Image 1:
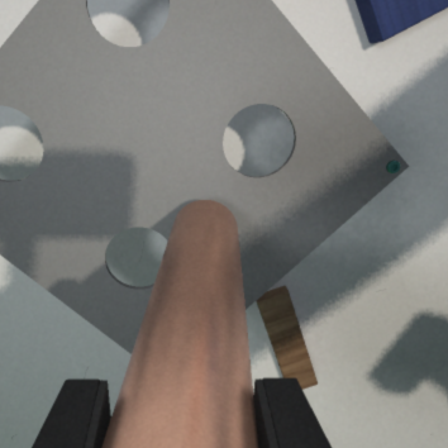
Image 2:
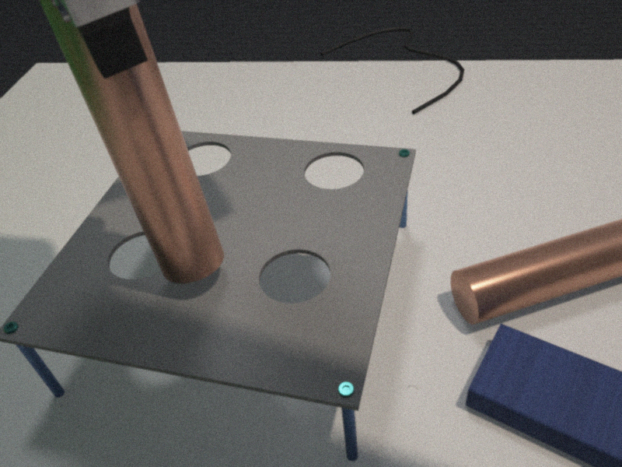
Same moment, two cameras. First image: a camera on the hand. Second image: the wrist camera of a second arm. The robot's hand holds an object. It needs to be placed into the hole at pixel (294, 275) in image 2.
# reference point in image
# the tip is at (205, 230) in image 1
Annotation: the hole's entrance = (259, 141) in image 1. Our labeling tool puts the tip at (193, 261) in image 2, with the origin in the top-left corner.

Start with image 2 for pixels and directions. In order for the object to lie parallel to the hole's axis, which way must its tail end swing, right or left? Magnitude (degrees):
3 degrees right
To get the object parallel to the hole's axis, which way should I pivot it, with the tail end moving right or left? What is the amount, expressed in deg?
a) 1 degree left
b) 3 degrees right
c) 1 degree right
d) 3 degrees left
b
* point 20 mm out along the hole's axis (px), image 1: (271, 149)
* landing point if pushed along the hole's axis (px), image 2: (198, 276)
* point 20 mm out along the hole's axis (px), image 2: (289, 243)
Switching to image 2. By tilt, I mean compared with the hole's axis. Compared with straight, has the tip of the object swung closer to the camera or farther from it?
closer
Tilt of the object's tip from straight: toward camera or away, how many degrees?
Toward, 8°
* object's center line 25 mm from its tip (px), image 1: (202, 255)
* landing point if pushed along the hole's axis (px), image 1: (203, 222)
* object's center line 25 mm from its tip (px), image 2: (174, 215)
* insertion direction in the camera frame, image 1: [-0.05, -0.31, 0.95]
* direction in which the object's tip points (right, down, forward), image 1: [0.09, -0.33, 0.94]
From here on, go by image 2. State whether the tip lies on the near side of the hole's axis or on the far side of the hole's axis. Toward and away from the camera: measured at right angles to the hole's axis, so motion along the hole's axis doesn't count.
far side
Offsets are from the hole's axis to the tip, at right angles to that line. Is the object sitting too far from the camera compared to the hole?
Yes
